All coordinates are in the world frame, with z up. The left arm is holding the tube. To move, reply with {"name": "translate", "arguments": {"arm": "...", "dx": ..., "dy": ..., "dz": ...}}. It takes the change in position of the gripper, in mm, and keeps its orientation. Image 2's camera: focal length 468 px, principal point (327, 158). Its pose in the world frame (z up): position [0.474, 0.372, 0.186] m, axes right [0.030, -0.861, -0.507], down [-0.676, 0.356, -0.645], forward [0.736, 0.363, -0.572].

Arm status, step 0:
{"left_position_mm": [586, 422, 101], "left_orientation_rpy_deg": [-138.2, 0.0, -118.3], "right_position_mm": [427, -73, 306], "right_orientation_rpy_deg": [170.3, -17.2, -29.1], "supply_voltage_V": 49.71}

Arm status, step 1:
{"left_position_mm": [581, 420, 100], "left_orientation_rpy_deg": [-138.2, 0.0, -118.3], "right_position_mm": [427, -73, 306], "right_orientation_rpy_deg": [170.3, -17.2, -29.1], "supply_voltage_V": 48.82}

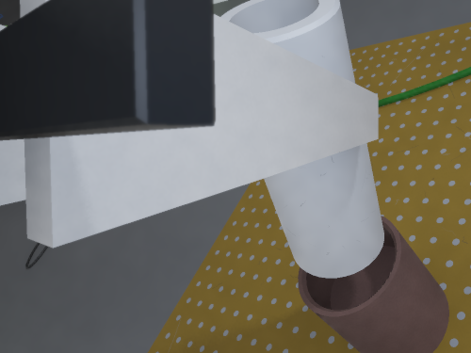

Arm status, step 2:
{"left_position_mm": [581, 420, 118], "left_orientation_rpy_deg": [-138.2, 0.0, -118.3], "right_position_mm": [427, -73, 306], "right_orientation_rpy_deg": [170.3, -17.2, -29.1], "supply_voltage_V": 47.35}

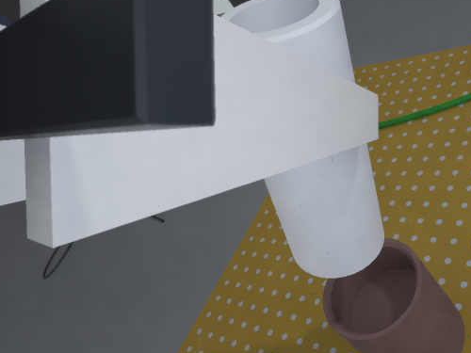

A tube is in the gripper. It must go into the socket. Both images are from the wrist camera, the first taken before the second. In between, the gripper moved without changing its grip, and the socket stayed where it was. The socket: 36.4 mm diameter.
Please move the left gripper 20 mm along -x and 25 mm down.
{"name": "translate", "arguments": {"arm": "left", "dx": -20, "dy": 0, "dz": -25}}
